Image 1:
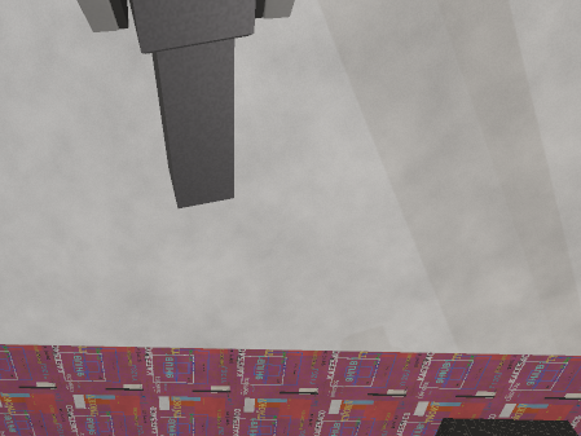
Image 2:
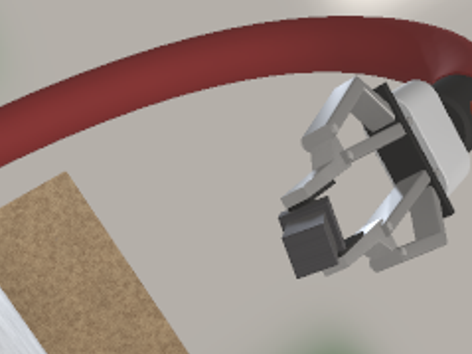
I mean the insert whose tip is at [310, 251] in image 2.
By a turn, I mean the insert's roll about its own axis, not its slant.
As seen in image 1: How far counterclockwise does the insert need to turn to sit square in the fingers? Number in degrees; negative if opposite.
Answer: -10
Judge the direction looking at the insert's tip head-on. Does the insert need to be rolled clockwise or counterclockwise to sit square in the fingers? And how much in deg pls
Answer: 10° counterclockwise
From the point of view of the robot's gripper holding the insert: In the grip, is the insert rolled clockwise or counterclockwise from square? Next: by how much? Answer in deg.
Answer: 10° counterclockwise
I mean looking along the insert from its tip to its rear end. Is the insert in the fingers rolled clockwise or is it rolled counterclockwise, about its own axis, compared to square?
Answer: Clockwise
